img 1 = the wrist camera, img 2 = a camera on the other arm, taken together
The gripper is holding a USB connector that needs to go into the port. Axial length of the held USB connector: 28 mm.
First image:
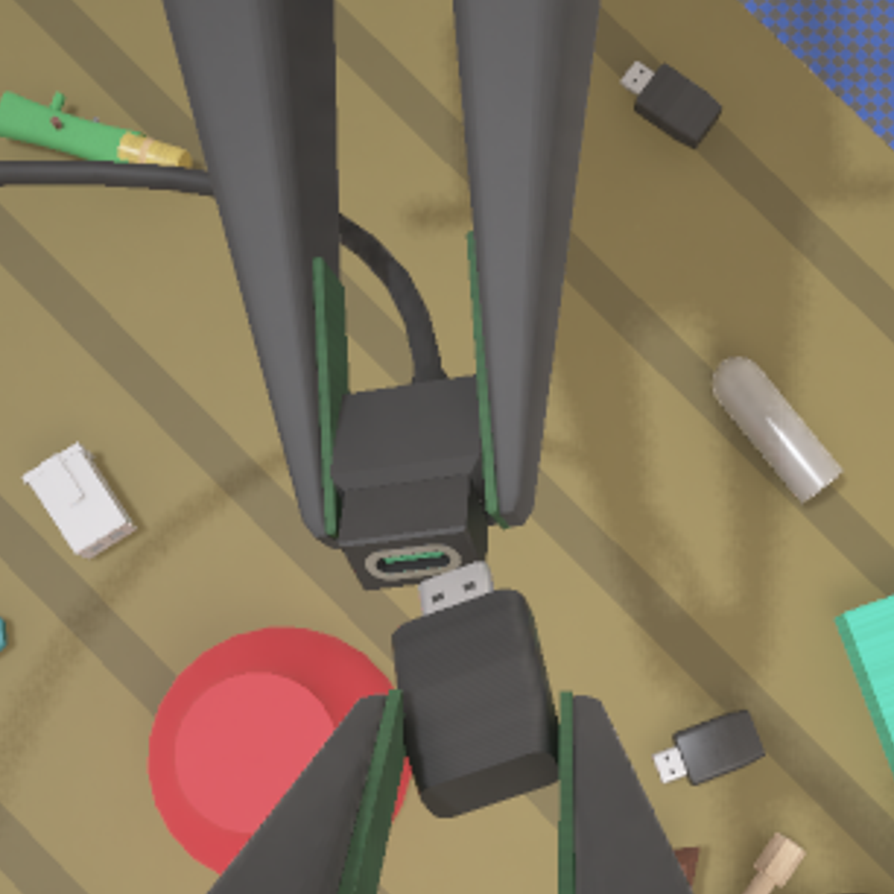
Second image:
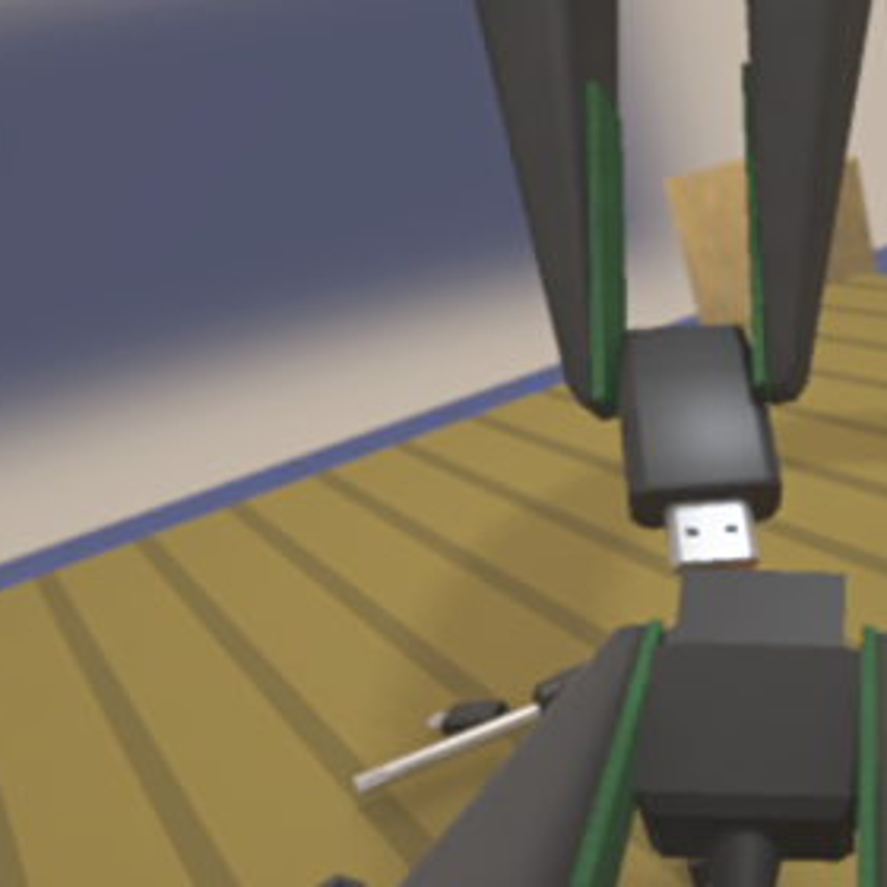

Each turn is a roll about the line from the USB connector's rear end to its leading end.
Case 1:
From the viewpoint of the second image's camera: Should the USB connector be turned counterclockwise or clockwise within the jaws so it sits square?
counterclockwise
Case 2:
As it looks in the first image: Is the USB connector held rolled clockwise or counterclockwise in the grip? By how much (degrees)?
counterclockwise, 17°
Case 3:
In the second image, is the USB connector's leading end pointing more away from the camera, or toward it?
toward
